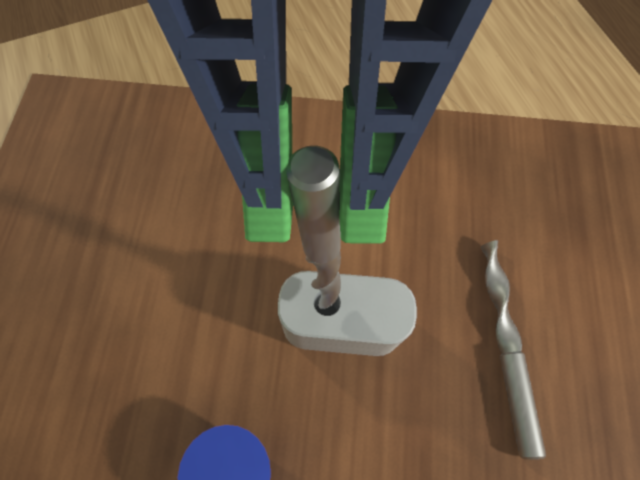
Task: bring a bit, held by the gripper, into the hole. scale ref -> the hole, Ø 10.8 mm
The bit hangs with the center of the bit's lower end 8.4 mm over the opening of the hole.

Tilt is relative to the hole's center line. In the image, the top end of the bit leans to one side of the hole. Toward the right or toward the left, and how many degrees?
Toward the left, 4°
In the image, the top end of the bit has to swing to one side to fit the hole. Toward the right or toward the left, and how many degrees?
Toward the right, 4°
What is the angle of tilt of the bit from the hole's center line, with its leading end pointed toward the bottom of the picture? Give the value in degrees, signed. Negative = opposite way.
+1
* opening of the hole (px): (327, 302)
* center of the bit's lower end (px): (327, 297)
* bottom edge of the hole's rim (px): (327, 316)
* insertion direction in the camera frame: [0.00, 0.37, 0.93]
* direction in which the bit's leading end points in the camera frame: [0.06, 0.39, 0.92]
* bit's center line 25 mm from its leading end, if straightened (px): (330, 278)
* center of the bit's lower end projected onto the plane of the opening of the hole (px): (327, 302)
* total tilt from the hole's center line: 4 degrees
